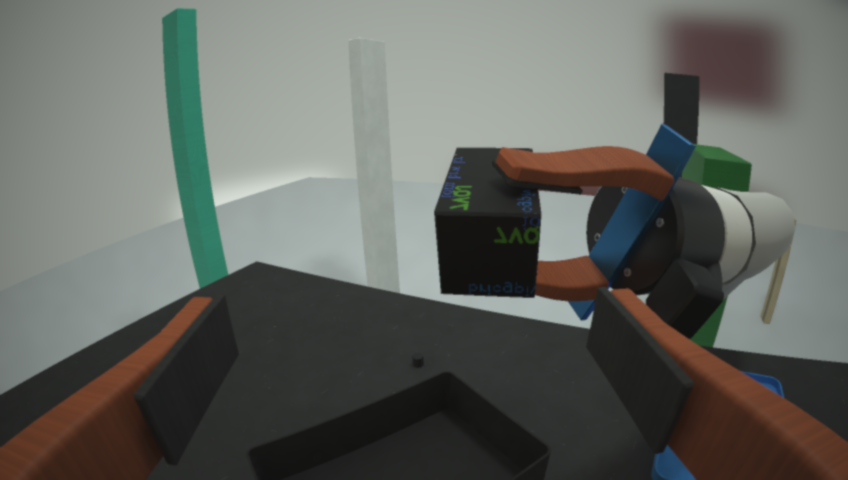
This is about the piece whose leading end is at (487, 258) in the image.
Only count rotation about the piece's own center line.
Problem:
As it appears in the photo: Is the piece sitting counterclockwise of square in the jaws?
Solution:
yes
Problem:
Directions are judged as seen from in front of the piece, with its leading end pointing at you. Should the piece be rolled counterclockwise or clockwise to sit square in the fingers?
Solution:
clockwise
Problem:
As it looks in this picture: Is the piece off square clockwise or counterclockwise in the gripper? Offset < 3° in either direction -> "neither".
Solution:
counterclockwise
